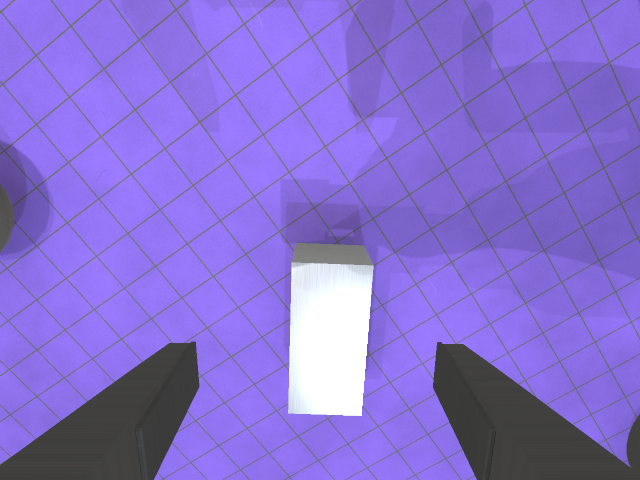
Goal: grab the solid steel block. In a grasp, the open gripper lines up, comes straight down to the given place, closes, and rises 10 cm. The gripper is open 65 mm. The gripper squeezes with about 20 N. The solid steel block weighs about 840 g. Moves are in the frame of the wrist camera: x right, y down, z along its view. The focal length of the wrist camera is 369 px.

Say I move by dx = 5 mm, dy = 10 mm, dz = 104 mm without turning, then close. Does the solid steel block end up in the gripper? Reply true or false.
true

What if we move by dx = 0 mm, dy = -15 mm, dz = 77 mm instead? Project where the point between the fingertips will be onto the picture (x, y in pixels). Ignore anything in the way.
(318, 280)

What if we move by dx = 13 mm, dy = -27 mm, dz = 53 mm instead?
(349, 258)

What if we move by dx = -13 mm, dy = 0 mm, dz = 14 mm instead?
(274, 349)

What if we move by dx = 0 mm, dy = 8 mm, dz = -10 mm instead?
(316, 408)
